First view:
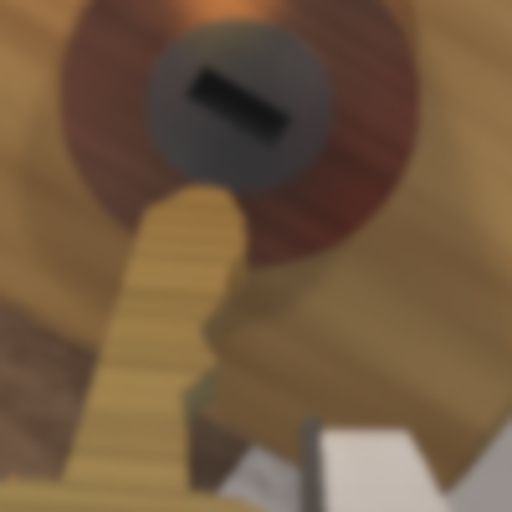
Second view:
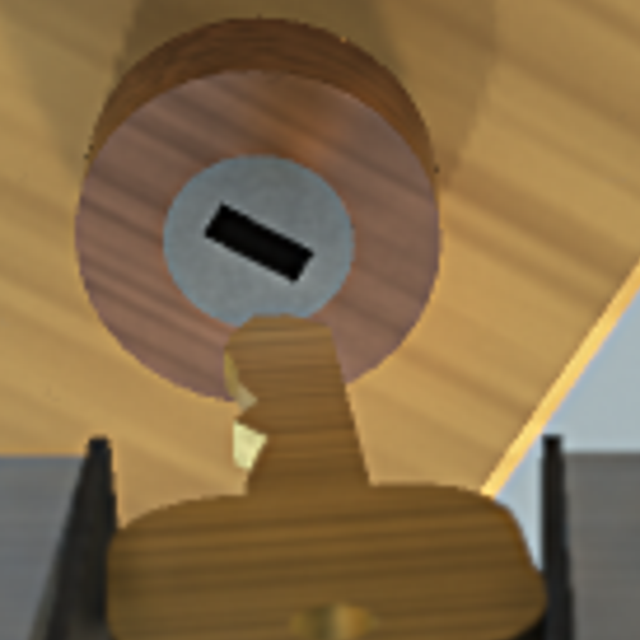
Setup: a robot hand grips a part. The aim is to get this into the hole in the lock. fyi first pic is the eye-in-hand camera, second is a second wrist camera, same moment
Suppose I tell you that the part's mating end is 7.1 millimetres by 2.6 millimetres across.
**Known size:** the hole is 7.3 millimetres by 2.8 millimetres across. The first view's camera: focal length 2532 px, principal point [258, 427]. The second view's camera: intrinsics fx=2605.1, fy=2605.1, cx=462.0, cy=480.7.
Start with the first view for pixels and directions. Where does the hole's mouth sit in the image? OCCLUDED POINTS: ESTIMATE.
[239, 106]

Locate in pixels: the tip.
[209, 204]

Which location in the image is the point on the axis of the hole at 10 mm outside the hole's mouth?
[231, 166]

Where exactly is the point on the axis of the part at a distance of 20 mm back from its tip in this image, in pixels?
[157, 391]

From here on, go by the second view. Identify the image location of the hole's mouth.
[258, 243]

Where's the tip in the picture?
[271, 334]

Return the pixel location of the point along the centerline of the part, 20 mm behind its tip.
[293, 447]

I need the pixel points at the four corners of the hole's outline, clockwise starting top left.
[221, 202], [315, 251], [295, 283], [201, 235]

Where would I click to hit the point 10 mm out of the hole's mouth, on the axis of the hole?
[254, 307]

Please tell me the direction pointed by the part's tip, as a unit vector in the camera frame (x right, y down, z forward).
[-0.13, -0.37, 0.92]

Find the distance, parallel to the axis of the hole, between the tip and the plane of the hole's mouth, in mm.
14.9 mm

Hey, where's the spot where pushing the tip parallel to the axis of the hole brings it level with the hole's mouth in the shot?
[275, 236]

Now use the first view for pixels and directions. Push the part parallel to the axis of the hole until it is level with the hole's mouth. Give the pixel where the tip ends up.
[222, 112]

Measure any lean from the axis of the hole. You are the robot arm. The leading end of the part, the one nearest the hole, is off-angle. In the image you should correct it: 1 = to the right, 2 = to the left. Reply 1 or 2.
2

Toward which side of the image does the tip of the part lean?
Right

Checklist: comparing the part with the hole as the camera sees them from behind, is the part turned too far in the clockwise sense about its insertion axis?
No

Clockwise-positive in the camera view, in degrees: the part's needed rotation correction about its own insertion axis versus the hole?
32°

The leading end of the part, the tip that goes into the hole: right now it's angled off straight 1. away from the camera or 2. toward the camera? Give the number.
2

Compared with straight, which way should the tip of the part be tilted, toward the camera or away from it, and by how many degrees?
Away from the camera, 8°
